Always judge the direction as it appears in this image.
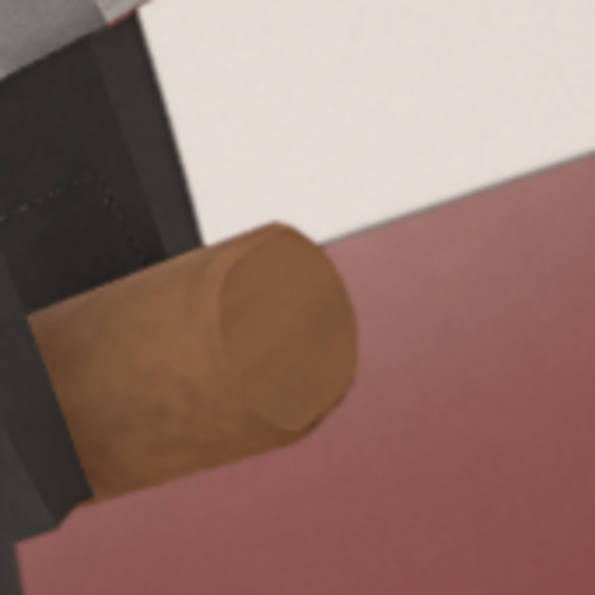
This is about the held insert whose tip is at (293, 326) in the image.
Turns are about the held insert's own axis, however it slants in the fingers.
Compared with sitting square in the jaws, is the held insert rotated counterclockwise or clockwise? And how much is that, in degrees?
clockwise, 5°

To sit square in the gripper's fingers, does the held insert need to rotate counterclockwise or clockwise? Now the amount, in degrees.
counterclockwise, 5°
